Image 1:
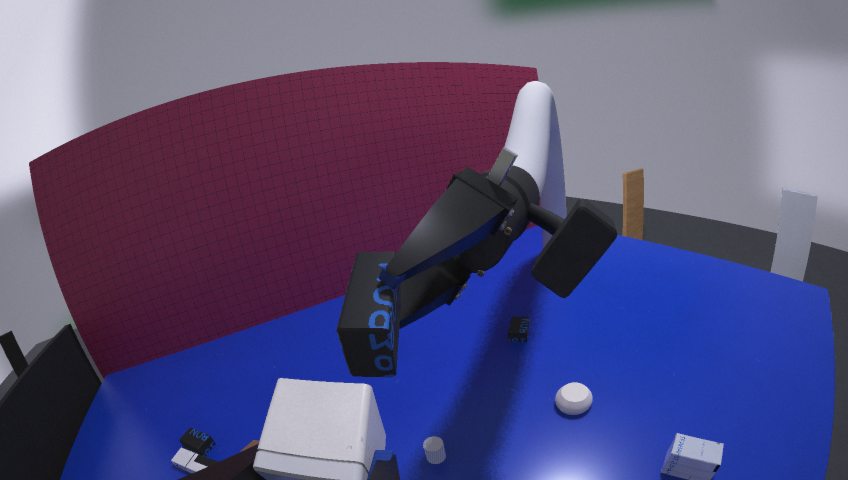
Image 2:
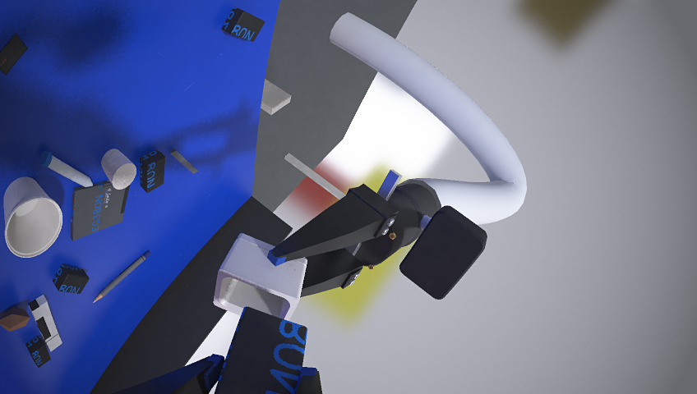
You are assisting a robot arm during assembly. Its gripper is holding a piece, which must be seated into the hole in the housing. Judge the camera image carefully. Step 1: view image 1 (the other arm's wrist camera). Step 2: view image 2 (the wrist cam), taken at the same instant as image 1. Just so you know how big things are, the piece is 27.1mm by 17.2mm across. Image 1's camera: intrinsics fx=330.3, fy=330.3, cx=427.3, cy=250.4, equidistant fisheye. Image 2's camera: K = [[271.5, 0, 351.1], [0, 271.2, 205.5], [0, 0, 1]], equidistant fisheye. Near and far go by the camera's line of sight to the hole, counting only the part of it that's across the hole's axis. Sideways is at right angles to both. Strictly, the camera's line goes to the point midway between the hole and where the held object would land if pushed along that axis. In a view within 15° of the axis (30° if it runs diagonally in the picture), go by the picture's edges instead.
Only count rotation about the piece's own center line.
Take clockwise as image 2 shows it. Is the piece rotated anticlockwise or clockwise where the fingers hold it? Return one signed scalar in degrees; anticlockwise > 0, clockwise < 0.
-24
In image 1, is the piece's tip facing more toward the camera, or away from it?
toward
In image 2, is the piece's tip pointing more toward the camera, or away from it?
away
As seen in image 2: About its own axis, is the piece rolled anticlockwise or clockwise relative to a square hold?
clockwise
